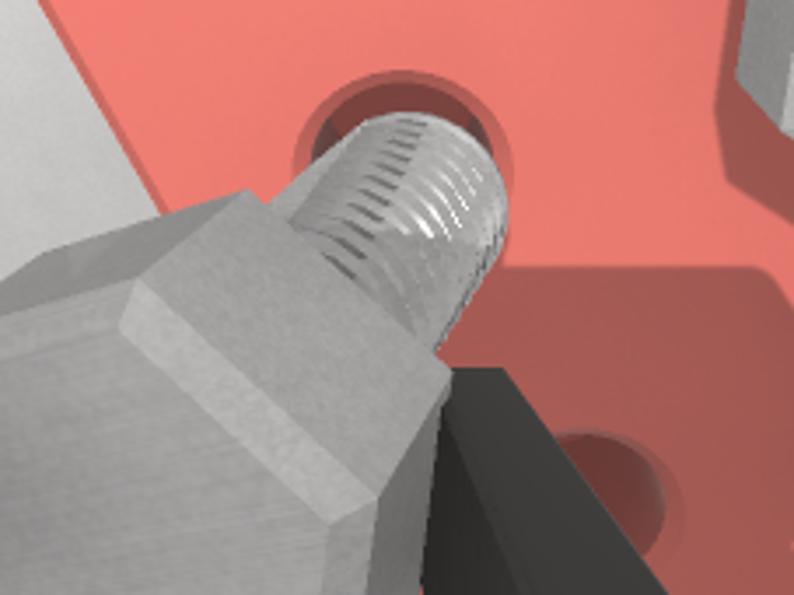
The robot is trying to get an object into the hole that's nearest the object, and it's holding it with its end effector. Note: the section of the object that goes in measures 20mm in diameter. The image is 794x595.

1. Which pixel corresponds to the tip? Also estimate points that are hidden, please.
[418, 199]

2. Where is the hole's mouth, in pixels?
[402, 176]

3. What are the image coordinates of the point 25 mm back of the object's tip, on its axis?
[331, 300]

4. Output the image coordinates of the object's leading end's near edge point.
[416, 115]

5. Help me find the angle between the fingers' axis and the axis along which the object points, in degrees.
27.2

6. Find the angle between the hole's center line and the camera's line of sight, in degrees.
21.3

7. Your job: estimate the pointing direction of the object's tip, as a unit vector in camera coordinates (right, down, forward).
[0.37, -0.25, 0.90]

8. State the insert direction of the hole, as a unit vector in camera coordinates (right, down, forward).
[0.05, -0.28, 0.96]

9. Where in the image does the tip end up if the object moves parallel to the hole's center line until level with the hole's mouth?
[417, 165]

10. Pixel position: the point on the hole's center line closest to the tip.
[403, 211]

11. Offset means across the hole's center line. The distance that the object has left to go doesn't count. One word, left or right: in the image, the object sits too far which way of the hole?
right

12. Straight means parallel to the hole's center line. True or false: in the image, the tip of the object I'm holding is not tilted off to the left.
True

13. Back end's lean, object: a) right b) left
b

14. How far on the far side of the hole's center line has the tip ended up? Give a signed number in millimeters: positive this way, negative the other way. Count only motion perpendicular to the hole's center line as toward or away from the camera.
-1.3

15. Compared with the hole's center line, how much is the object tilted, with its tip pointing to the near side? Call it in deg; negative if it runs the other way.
-1.8

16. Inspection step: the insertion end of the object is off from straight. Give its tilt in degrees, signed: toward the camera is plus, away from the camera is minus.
-1.8°
